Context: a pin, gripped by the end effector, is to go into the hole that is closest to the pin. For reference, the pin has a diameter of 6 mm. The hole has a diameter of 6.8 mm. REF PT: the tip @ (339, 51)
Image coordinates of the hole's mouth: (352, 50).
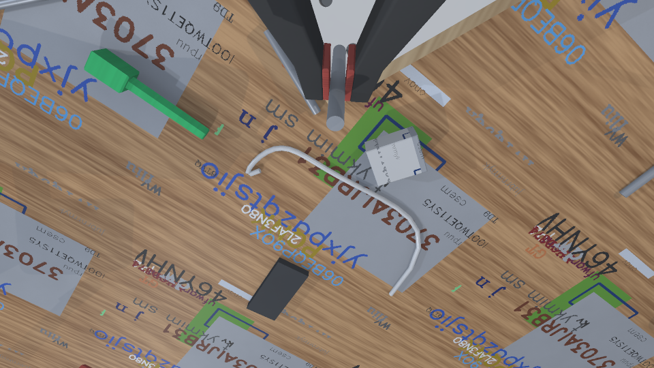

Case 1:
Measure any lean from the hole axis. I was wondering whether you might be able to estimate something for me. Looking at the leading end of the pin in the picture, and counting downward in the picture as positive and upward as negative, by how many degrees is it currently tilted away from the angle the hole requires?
-15°
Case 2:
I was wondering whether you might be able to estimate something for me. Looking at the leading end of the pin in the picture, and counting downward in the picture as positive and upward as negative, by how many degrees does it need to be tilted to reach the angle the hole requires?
+15°
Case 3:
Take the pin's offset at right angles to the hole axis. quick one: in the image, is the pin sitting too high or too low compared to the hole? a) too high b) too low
a
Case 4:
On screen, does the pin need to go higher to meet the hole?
No
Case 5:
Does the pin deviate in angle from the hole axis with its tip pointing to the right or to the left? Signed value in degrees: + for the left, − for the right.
-1
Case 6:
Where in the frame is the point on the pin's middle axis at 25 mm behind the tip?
(338, 75)
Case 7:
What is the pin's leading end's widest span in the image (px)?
13 px
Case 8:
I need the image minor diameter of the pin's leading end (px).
13 px
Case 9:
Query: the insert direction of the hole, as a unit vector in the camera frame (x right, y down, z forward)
[0.05, -0.46, 0.89]
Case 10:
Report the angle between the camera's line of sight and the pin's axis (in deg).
22 degrees
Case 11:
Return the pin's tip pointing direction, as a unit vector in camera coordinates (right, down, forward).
[0.06, -0.67, 0.74]
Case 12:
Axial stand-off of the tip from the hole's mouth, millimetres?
Unclear when looking along the axis: probably 14 to 34 mm. A side view would help.
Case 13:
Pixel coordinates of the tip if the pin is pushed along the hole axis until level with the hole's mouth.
(339, 45)
